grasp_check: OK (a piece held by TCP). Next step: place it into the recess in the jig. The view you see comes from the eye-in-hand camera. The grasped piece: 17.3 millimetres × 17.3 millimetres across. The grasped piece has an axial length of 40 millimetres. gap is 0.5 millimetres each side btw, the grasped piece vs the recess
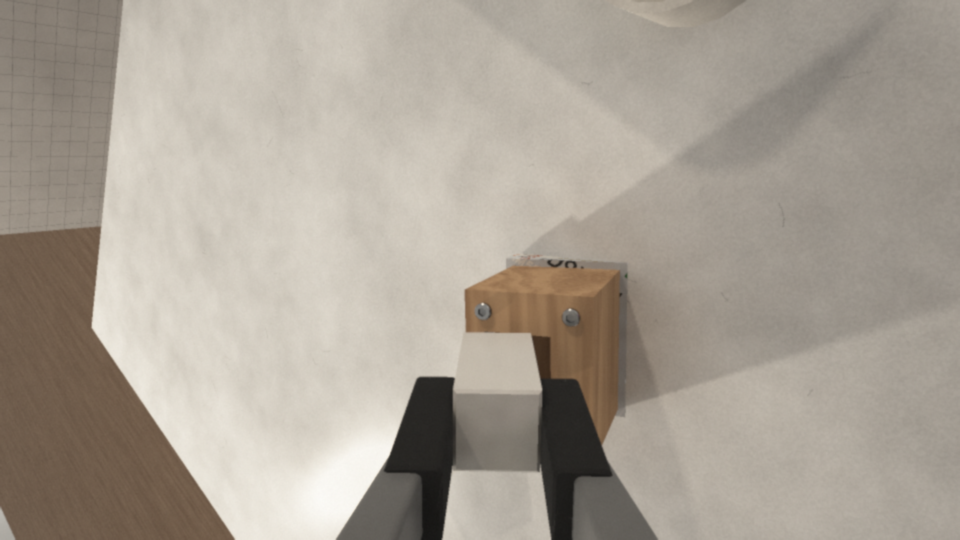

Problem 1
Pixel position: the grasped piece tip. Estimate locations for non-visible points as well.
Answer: x=496, y=364
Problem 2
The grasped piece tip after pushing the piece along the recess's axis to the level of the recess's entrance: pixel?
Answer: x=502, y=359
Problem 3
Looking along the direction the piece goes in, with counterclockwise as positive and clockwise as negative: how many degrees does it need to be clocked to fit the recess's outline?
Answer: 2°
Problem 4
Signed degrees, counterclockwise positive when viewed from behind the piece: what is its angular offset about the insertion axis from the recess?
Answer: -2
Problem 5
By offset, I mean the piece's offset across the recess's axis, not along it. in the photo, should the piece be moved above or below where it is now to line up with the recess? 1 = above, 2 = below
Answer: 2
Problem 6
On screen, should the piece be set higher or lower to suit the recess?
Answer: lower
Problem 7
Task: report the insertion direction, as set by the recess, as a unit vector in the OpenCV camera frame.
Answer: [0.37, -0.17, 0.91]
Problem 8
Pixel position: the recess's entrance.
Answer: x=517, y=367
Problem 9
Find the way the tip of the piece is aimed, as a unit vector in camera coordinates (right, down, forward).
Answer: [0.03, -0.18, 0.98]
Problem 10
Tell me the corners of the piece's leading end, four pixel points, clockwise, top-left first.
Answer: x=466, y=334, x=528, y=334, x=526, y=393, x=465, y=392
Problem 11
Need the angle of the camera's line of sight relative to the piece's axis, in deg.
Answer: 19°
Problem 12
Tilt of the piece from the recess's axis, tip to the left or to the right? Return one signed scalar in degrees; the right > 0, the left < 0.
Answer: -20
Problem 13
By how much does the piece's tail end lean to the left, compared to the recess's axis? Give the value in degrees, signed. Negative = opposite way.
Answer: -20
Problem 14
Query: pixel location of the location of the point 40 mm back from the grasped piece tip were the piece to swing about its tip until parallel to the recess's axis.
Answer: x=427, y=425
